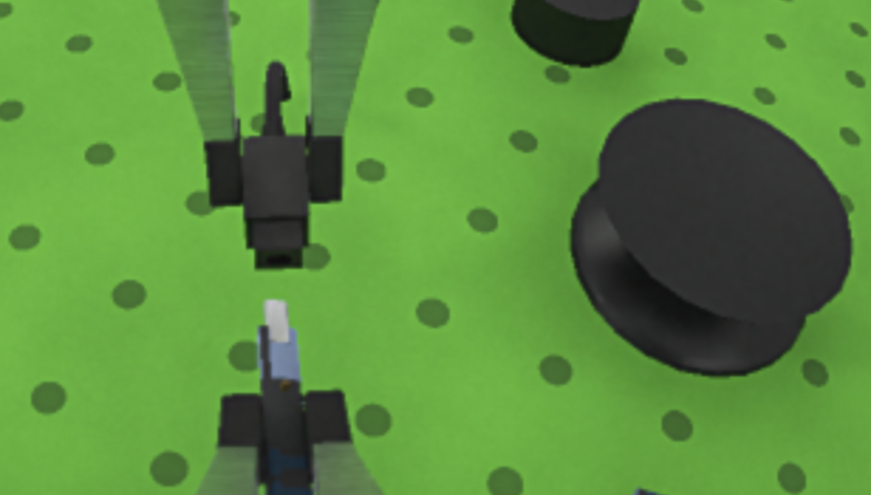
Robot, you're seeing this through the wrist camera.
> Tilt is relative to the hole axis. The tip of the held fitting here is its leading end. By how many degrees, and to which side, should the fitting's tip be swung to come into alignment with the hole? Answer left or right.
2 degrees, right

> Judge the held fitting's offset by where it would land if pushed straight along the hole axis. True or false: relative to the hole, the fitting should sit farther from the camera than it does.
True

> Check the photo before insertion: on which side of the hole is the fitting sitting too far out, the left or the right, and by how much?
The left, 0.9 mm

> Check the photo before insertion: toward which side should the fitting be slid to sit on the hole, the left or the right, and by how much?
The right, 0.9 mm
